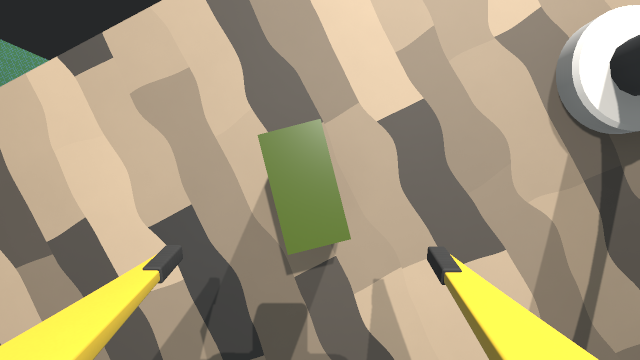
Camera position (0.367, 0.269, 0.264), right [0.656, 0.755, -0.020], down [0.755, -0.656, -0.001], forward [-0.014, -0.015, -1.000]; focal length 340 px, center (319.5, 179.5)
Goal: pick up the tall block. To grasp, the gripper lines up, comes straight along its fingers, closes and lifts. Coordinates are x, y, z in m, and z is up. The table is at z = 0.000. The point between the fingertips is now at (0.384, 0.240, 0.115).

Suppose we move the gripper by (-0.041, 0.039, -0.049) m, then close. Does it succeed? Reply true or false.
true

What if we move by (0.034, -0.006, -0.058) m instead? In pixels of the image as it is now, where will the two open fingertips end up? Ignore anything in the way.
(252, 280) and (428, 281)

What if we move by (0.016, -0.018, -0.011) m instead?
(186, 297) and (413, 299)

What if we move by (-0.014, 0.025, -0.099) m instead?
(253, 186) and (400, 186)

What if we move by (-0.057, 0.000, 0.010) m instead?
(83, 153) and (342, 152)
